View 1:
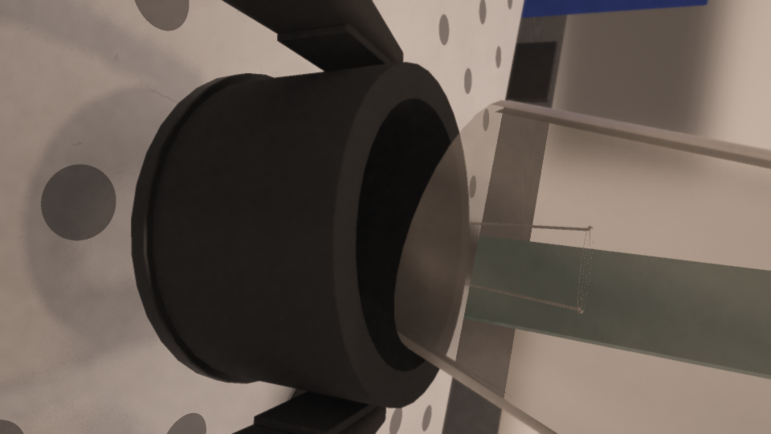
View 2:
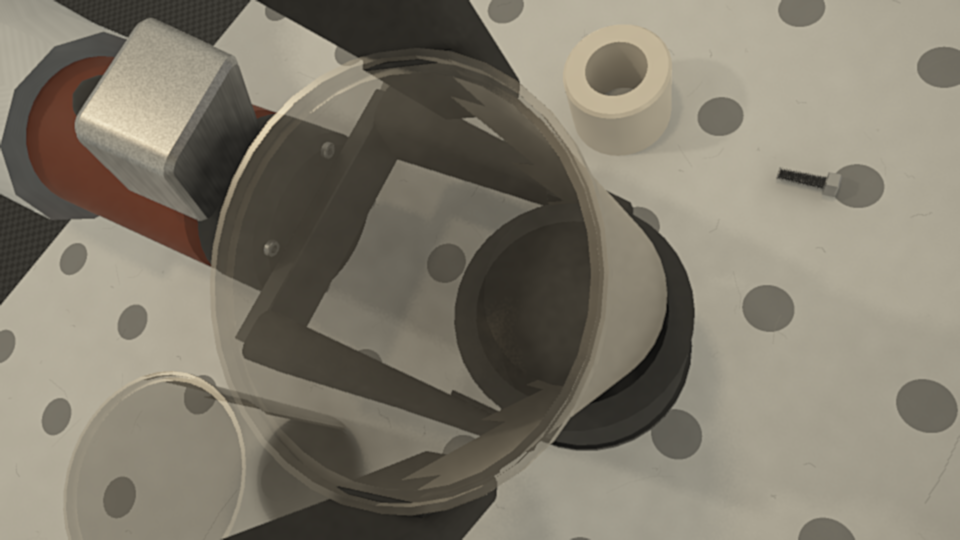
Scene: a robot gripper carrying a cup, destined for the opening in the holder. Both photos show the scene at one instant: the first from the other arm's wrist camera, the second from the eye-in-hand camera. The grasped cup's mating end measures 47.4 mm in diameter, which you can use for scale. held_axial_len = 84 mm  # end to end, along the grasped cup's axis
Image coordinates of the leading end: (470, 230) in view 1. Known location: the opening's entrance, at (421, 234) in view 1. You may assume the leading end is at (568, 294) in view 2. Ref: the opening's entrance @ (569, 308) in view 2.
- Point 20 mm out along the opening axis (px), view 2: (559, 283)
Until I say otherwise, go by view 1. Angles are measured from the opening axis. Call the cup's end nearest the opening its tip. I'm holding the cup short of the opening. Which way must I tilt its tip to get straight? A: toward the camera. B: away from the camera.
A
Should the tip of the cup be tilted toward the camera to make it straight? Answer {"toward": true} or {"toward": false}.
{"toward": true}
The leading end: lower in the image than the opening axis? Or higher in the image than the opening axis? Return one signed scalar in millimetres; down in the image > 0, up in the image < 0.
-1.1
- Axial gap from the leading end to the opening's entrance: 9.3 mm
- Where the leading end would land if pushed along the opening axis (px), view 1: (422, 228)
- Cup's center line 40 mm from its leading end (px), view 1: (716, 329)
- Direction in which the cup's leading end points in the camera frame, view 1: [-0.80, -0.34, 0.49]
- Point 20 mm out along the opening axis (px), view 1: (529, 238)
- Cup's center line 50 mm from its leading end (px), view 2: (486, 286)
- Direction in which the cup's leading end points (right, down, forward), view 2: [0.42, 0.06, 0.91]
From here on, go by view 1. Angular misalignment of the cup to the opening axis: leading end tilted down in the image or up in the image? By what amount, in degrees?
Up, 19 deg
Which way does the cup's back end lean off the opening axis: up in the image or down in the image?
Down
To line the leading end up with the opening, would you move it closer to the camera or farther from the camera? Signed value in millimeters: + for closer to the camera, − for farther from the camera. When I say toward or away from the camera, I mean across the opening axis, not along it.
0.5
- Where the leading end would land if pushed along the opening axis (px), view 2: (572, 305)
